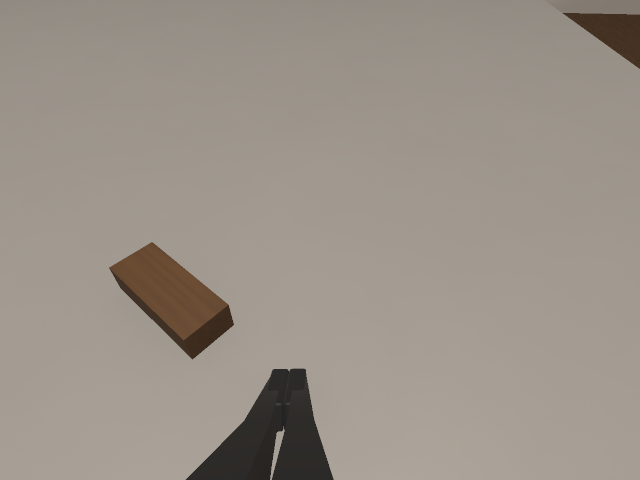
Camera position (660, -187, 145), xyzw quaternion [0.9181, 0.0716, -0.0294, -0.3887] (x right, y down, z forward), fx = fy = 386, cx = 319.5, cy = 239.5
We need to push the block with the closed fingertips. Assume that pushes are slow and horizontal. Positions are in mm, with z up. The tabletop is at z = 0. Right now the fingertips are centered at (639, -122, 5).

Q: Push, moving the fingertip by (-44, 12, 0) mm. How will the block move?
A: It slides, and turns clockwise by about 10° (seen from above).

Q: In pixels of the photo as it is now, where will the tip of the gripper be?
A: (191, 337)

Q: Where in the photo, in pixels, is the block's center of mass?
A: (170, 295)

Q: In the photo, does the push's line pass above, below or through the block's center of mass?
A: Below it

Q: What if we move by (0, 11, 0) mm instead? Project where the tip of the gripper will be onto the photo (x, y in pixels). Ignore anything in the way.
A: (295, 353)
